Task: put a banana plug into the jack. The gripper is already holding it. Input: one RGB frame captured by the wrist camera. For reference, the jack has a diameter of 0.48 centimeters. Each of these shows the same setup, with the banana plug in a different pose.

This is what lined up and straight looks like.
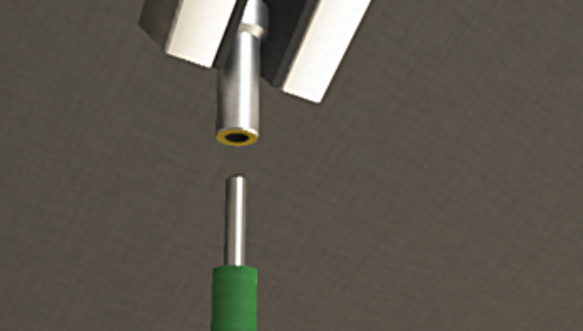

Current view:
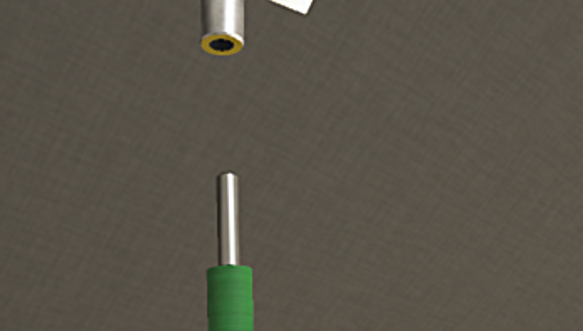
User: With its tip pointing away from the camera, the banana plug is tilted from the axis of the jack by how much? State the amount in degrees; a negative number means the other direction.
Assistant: -3

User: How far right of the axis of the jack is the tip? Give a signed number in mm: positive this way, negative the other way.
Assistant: +1.4

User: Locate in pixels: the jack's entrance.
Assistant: (221, 44)

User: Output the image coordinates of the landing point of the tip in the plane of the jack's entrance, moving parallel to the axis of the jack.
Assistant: (229, 50)

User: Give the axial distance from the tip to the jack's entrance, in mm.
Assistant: 24.5

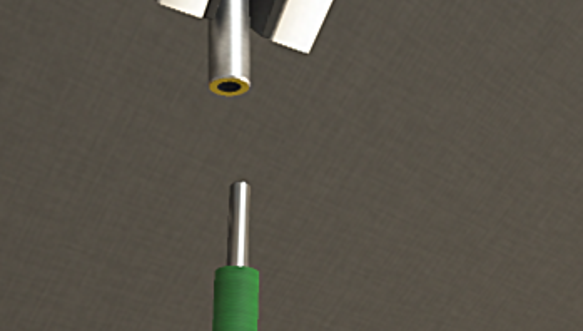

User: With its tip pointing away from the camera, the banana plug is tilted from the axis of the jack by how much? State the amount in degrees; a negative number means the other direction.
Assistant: +5

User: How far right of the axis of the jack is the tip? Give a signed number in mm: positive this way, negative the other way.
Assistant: +1.9

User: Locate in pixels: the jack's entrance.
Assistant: (229, 86)

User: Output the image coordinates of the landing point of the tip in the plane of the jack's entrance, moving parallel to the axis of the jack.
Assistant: (239, 85)

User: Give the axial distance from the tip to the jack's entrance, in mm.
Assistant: 20.0

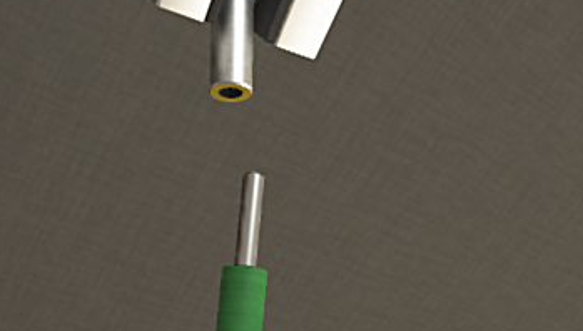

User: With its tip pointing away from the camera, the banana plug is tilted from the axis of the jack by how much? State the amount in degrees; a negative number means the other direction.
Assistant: -5

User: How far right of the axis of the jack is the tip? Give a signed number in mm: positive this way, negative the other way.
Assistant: +4.6

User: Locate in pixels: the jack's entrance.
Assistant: (230, 92)

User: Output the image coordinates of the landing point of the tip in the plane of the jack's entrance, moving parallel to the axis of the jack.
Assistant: (255, 87)

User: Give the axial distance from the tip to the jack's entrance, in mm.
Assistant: 16.8
